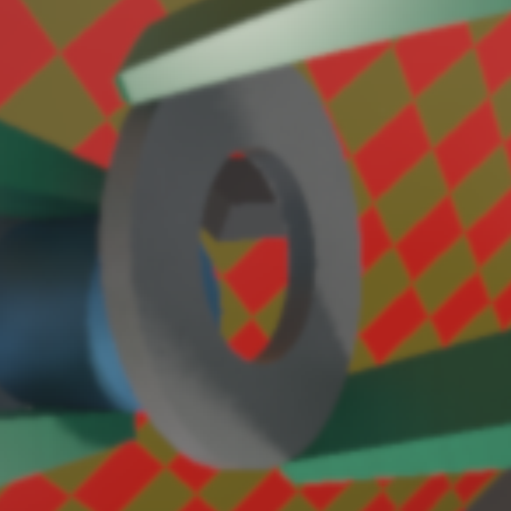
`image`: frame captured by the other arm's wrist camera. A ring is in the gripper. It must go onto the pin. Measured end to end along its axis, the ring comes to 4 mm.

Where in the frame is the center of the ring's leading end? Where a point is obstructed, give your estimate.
(232, 256)
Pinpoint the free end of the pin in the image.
(170, 309)
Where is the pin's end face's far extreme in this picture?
(221, 305)
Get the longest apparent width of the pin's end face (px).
171
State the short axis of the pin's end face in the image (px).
107
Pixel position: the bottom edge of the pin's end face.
(174, 394)
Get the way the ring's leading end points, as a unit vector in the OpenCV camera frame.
[-0.93, 0.01, 0.37]
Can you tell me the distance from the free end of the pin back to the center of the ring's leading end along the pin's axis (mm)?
3.1
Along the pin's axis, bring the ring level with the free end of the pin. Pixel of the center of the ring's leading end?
(212, 257)
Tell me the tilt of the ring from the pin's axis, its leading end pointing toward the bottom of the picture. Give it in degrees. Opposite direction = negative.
0.6
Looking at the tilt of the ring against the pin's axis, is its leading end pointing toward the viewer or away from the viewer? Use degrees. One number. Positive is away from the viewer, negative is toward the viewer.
-2.9
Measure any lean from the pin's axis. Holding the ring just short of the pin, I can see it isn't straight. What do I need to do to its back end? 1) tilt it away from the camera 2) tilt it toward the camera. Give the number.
2
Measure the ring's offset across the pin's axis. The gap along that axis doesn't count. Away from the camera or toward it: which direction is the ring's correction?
Toward the camera.
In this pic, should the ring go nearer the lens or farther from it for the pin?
Nearer
